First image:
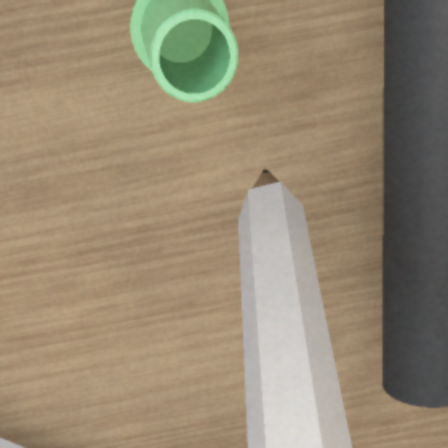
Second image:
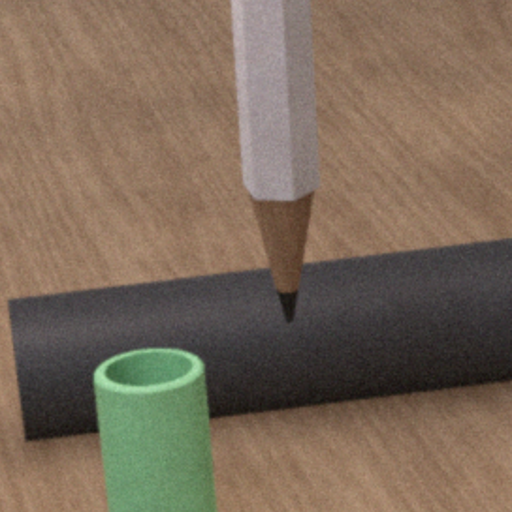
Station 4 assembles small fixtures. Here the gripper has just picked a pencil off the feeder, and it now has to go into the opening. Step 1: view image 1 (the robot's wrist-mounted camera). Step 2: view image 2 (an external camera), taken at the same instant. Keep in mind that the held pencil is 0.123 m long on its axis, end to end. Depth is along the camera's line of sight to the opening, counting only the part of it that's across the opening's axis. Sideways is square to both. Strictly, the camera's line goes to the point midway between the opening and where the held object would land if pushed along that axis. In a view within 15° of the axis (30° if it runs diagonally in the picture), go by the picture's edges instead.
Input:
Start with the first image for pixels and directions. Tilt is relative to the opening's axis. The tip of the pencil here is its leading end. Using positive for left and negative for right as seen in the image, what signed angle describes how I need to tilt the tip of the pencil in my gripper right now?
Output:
7°

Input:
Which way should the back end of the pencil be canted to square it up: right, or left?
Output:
It should be canted right.

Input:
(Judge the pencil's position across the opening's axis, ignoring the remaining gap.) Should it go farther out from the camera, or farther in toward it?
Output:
Farther in toward the camera, 23.7 mm.

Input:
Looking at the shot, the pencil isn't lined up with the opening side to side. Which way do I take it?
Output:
Left

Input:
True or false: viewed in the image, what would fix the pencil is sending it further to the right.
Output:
False
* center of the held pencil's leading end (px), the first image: [265, 172]
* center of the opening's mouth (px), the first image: [194, 57]
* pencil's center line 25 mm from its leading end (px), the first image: [271, 221]
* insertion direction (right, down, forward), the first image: [-0.11, -0.52, 0.85]
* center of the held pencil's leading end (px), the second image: [289, 320]
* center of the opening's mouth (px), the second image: [148, 368]
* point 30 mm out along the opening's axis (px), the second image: [127, 160]
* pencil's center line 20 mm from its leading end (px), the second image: [281, 192]
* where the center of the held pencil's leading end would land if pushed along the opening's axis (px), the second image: [289, 321]
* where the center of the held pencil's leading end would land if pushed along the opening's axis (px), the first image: [265, 171]

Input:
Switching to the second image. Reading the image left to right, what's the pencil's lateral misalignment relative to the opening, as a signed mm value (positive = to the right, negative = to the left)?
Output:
+20.1 mm

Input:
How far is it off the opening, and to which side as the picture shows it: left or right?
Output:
20.1 mm to the right
